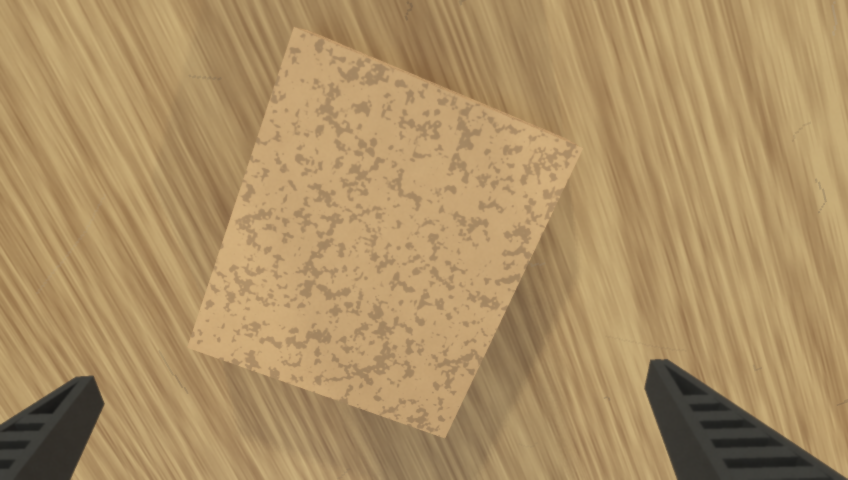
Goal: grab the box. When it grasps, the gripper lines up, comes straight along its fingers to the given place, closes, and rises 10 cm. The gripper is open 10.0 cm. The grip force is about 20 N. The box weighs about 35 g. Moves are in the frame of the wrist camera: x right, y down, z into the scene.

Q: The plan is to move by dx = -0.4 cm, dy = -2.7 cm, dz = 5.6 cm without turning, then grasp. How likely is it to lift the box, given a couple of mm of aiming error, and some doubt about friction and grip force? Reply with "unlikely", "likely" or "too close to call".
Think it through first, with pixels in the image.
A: Open fingertips: [190, 242] and [559, 231]
Their height above the table: 1.3 cm
Way in: clear.
The fingers overlap it by 0.9 cm from their tips.
Width at the pads: 8.6 cm
Once gripped, the pads press on it about 25° from head-on.
Weight: about 35 g
Center of mass: [379, 240]
The pads can hold that.
Answer: likely

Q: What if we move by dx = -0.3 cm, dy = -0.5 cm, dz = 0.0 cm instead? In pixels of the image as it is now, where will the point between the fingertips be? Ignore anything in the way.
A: [359, 353]

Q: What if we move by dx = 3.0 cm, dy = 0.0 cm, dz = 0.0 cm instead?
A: [536, 382]

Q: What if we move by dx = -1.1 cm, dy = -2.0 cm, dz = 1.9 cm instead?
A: [326, 266]

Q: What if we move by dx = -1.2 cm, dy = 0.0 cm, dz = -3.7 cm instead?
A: [251, 447]
